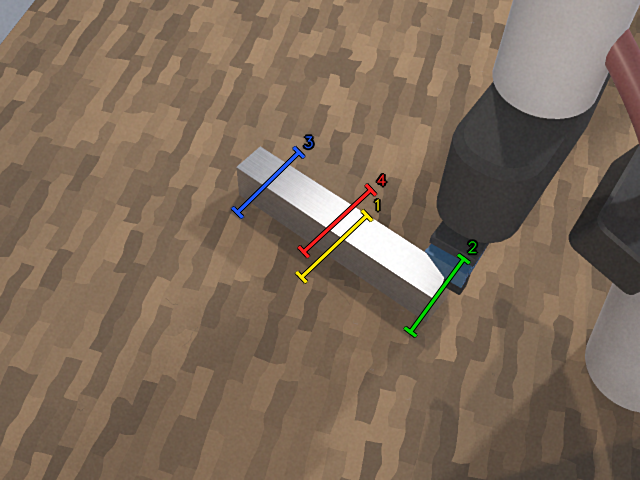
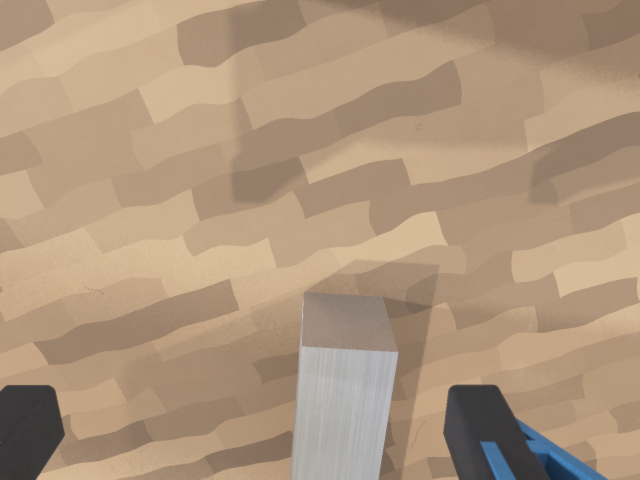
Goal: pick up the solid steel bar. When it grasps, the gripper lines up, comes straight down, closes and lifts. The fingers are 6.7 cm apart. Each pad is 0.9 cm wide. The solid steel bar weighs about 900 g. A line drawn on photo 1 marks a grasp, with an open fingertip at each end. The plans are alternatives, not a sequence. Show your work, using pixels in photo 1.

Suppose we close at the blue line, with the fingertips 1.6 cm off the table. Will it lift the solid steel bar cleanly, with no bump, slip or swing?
Open fingertips: (237, 212) and (298, 152)
Way in: clear.
The fingers overlap it by 1.4 cm from their tips.
Width at the pads: 2.4 cm
Once gripped, the pads press on it head-on.
Weight: about 900 g
Center of mass: (339, 230), 6.2 cm horizontally from the middle of where it's gripped
That's more twist than the pads can resist.
Answer: No

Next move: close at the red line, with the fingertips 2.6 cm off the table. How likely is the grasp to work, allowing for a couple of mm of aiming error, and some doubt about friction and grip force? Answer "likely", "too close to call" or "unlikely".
Open fingertips: (303, 251) and (370, 189)
Way in: clear.
The fingers overlap it by 0.4 cm from their tips.
Width at the pads: 2.4 cm
Once gripped, the pads press on it head-on.
Weight: about 900 g
Center of mass: (339, 230), 0.2 cm horizontally from the middle of where it's gripped
The pads can hold that.
Answer: likely
